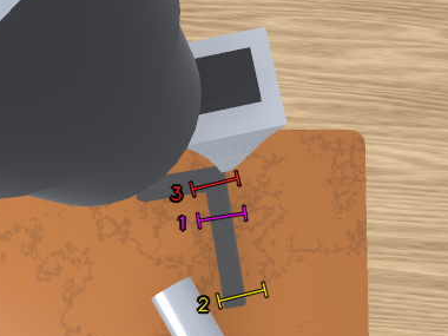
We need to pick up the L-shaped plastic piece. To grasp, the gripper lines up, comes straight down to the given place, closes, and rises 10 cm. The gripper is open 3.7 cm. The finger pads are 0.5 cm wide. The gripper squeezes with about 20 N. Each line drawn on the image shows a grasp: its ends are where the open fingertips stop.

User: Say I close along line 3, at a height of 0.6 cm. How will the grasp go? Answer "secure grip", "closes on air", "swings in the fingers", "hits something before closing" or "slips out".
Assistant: hits something before closing
